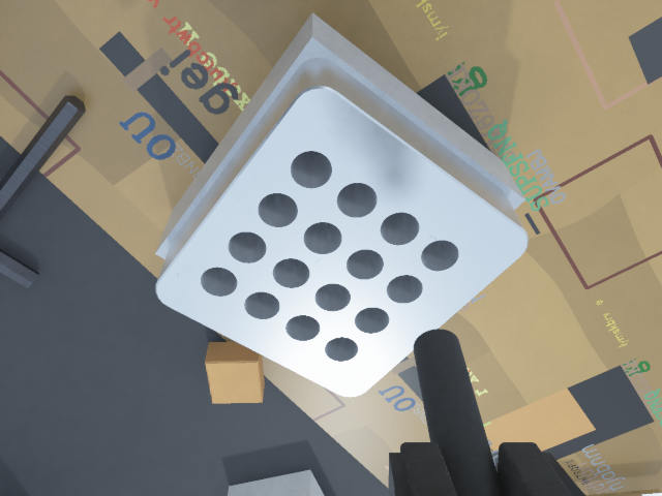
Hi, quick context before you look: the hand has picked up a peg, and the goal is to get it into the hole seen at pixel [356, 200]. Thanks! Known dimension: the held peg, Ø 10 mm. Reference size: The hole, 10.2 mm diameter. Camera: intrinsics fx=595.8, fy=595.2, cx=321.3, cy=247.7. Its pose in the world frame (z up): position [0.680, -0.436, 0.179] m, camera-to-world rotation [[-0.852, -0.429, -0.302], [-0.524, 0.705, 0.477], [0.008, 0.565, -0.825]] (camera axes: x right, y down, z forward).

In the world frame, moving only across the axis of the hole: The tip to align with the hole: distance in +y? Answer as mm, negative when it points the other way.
-4.4
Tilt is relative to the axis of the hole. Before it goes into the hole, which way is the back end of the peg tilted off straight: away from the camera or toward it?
The back end is tilted 2.2° toward the camera.
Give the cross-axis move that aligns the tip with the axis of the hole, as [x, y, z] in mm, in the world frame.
[20.8, -4.4, 0.0]
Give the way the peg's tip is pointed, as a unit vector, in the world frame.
[-0.03, 0.03, -1.00]
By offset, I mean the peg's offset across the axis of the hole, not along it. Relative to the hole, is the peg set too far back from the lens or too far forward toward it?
Too far back from the lens, 17.6 mm.
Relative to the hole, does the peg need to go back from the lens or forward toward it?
Forward toward the lens, 17.6 mm.
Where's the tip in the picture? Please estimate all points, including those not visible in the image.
(435, 343)
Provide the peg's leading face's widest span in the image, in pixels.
37
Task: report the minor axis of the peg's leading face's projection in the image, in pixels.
27
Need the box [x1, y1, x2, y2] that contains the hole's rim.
[336, 182, 377, 217]
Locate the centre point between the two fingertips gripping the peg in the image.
(467, 468)
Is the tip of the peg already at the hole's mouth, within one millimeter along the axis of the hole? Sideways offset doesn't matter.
No
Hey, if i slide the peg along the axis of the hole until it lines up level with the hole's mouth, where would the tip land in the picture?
(412, 248)
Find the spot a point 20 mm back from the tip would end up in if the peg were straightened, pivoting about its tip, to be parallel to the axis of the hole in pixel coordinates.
(453, 417)
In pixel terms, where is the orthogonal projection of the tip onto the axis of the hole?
(367, 290)
